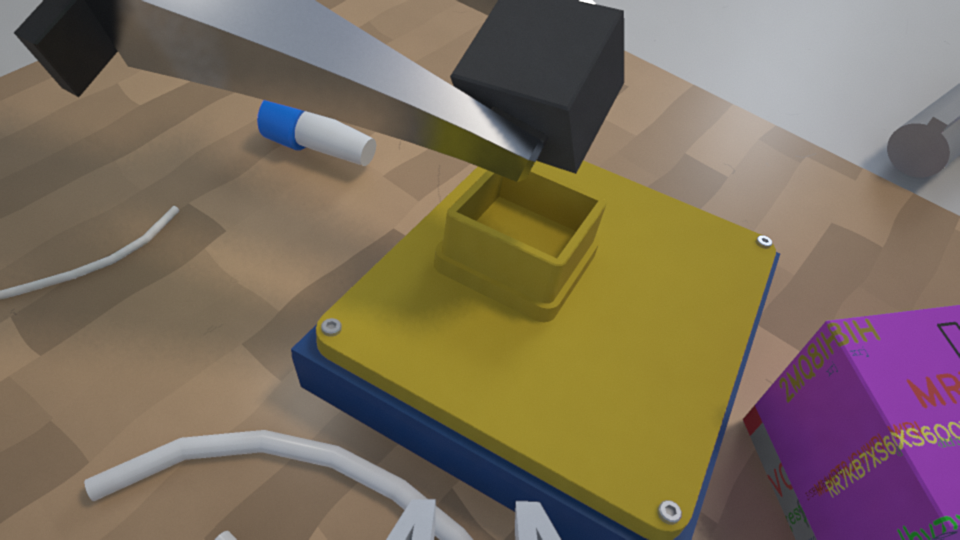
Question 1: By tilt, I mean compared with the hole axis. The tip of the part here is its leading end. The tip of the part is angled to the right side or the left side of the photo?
It is angled to the right side.

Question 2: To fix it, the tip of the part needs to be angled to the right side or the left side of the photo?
It needs to be angled to the left side.

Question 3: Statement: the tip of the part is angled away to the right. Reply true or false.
true

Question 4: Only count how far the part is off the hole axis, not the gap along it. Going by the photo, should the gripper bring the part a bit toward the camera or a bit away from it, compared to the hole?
A bit toward the camera, 1.2 mm.

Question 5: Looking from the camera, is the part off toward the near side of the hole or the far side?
Far side

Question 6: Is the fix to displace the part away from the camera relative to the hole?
No

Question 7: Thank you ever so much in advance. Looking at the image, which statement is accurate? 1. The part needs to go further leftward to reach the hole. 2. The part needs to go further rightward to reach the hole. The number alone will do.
2

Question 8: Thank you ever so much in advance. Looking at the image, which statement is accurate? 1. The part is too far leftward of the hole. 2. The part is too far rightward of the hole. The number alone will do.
1

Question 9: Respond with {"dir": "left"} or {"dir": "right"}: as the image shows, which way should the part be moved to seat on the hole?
{"dir": "right"}

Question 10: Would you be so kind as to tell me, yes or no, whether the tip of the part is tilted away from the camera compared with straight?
Yes
